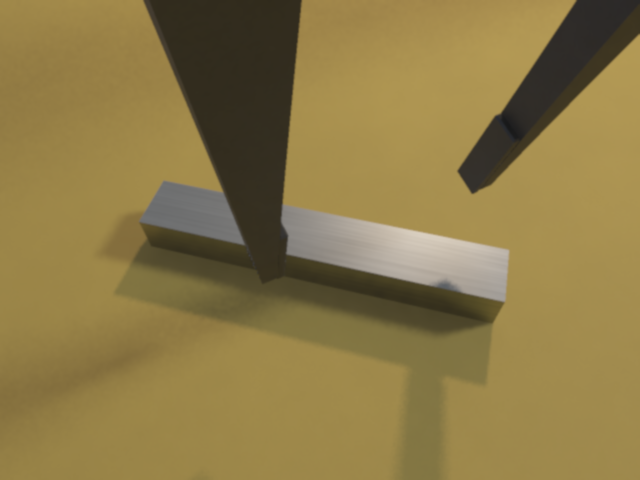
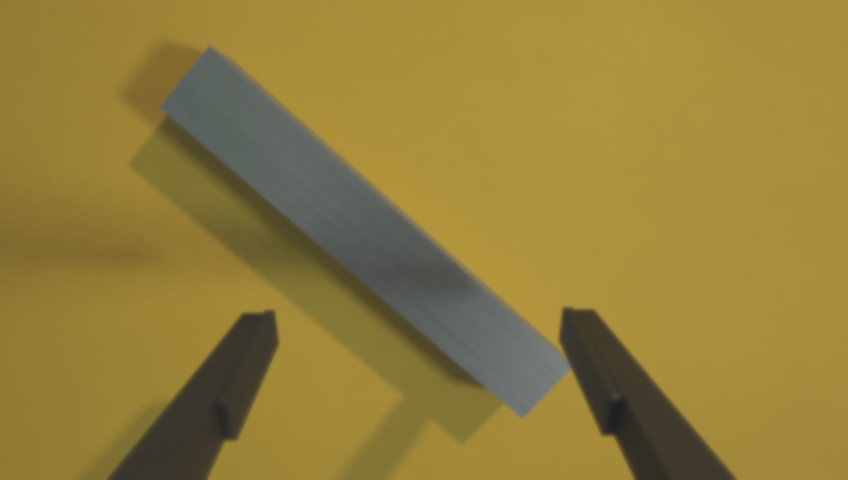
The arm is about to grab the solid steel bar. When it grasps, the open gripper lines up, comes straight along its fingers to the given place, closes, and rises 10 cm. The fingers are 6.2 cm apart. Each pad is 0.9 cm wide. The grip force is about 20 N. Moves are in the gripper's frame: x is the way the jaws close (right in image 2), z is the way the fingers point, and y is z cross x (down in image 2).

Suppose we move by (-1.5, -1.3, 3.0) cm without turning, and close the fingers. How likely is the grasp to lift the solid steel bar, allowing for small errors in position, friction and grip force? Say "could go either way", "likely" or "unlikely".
could go either way
